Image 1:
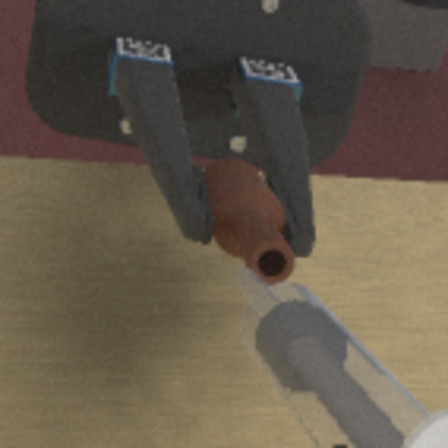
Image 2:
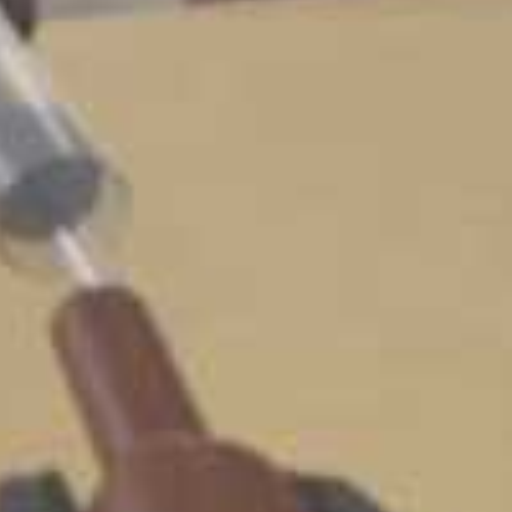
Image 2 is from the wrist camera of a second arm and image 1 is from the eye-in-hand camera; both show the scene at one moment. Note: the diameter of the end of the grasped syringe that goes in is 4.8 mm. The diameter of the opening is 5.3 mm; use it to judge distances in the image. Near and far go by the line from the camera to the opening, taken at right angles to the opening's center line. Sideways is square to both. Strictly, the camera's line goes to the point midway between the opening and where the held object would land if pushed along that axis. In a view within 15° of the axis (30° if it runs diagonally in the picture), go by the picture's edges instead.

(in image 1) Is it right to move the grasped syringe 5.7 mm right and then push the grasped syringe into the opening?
No. Tilt the grasped syringe's rear end 5° left and 3° towards the camera, pivoting on its tip. Then make that move, and push it straight in.
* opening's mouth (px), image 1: (272, 263)
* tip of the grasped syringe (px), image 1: (243, 276)
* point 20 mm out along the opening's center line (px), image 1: (294, 301)
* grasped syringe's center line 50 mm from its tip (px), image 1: (340, 394)
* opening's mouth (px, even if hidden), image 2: (99, 325)
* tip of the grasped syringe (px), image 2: (150, 355)
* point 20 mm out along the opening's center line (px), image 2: (49, 210)
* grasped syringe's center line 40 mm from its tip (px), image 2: (11, 140)
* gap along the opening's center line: 0.4 mm
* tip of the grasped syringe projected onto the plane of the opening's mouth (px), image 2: (151, 357)
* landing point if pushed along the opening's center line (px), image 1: (243, 276)
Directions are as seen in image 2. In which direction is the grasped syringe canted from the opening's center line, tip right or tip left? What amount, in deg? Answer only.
right, 5°
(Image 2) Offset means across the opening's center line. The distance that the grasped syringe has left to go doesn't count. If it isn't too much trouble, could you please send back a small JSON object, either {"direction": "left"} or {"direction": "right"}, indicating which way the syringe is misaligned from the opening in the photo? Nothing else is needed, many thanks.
{"direction": "right"}
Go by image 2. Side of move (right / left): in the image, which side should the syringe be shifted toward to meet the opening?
Left
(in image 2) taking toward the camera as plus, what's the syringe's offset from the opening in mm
-4.9 mm
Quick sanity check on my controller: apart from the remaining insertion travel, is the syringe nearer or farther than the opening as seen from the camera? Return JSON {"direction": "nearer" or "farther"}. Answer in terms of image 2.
{"direction": "farther"}
